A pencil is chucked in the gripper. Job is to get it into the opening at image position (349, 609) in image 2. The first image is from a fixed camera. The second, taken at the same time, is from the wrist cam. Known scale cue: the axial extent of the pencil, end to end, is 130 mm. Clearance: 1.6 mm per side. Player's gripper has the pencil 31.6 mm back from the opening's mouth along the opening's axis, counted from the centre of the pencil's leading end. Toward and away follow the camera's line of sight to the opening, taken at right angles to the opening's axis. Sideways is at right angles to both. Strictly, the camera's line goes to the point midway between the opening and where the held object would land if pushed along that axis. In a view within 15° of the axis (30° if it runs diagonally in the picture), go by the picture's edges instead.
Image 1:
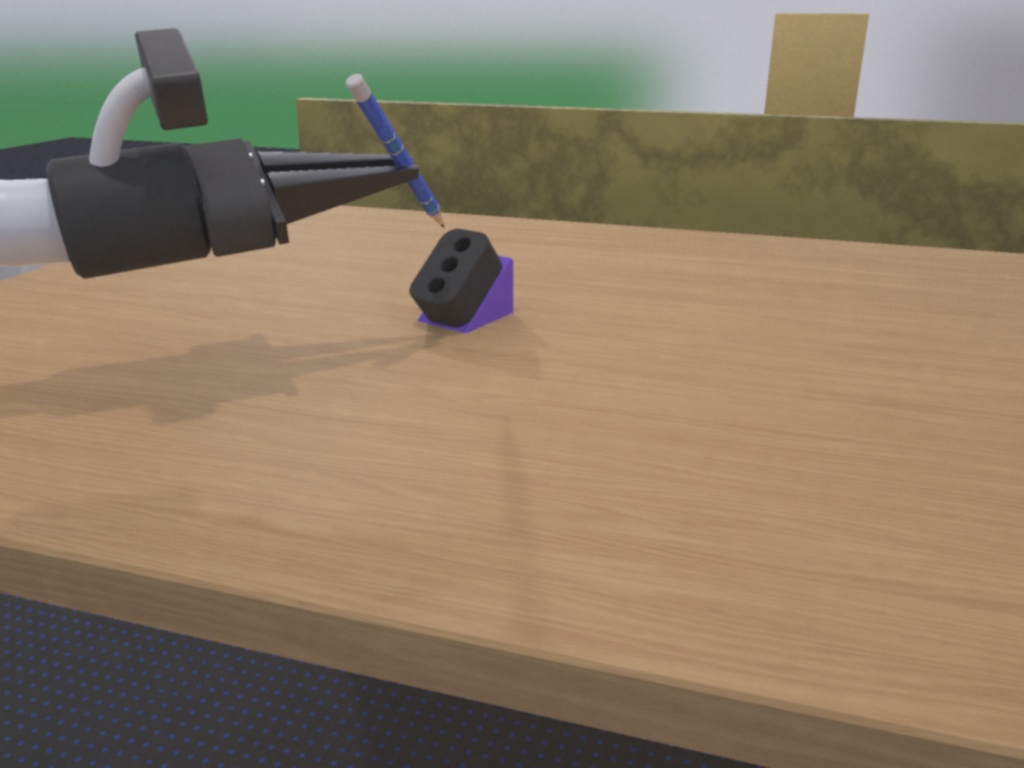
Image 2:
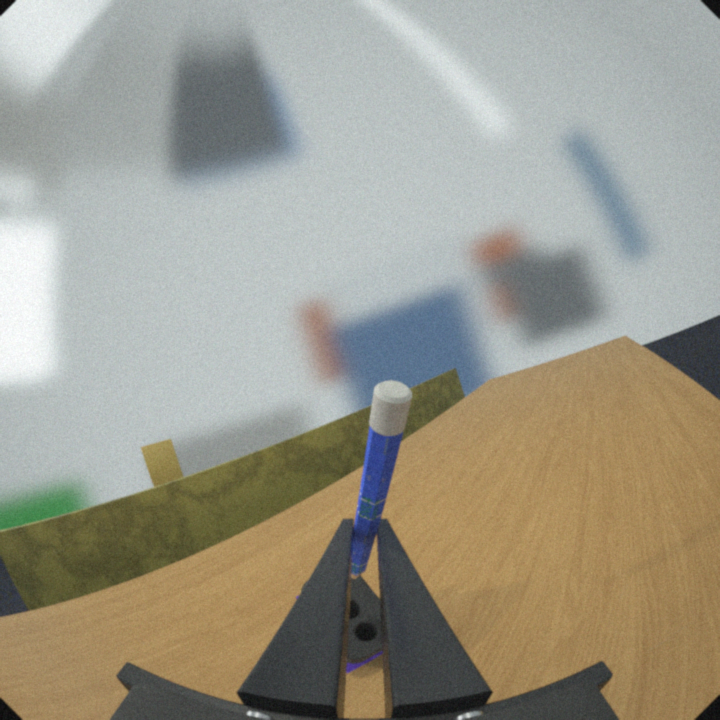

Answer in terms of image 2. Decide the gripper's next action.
Tilt the pencil's tail end 3.3° left, pivoting on its leading end. Move the pencil 1 mm left and 11 mm closer to the camera. Then push it straight in.
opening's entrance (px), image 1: [449, 264]
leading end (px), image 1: [443, 227]
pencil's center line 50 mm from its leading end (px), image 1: [413, 177]
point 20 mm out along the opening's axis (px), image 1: [437, 245]
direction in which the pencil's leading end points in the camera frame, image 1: [0.33, 0.49, 0.81]
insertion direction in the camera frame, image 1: [0.35, 0.53, 0.77]
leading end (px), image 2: [353, 579]
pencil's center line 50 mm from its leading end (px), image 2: [362, 540]
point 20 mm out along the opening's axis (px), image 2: [349, 601]
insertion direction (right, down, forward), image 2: [-0.03, 0.89, 0.46]
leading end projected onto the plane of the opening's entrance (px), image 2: [352, 595]
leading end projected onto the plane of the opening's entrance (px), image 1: [462, 257]
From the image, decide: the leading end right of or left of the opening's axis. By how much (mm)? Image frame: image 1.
right, 10 mm
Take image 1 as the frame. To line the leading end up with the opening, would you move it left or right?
left
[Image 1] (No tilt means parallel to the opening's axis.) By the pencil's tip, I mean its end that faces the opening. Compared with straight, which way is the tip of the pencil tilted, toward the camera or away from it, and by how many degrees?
Away from the camera, 3.3°
